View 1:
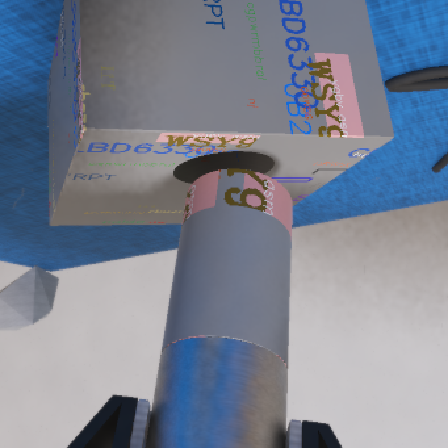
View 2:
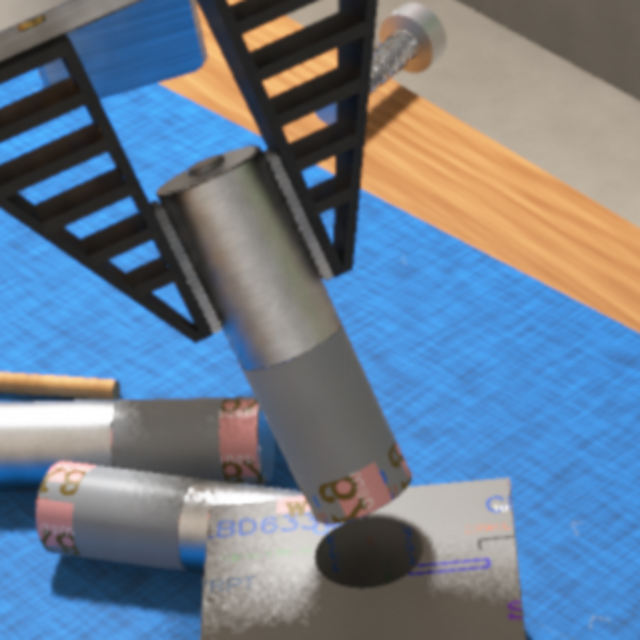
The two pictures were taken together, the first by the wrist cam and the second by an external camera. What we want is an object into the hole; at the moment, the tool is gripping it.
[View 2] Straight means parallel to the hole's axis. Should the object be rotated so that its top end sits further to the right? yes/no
yes

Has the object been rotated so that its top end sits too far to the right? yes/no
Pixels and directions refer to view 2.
no

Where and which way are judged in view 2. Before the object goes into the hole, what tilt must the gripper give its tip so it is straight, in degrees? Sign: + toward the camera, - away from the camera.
-19°

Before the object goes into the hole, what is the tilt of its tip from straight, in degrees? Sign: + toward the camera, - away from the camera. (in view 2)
+19°

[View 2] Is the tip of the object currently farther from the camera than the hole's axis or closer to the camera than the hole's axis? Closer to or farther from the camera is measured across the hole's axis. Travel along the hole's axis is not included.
farther

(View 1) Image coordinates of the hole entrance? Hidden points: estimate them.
(223, 169)

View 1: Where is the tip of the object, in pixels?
(239, 201)

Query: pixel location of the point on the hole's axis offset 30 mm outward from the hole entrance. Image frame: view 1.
(239, 314)

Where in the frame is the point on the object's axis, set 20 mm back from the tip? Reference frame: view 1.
(230, 290)

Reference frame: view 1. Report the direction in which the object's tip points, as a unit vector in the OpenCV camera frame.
[0.14, -0.72, 0.68]

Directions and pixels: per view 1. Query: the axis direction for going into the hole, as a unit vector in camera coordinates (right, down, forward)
[-0.08, -0.93, 0.37]

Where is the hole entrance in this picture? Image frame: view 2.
(368, 552)

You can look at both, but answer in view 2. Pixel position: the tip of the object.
(364, 498)

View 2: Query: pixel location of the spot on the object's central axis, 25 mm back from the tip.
(310, 386)

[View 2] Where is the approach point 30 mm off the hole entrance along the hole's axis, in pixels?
(350, 431)

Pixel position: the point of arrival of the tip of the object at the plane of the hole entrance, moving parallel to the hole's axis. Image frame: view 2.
(369, 532)

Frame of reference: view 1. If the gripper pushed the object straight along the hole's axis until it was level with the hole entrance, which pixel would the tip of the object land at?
(234, 159)

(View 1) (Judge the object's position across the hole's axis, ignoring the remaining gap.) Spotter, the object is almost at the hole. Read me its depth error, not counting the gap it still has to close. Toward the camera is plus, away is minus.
+5.5 mm

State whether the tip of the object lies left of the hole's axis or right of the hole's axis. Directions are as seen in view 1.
right
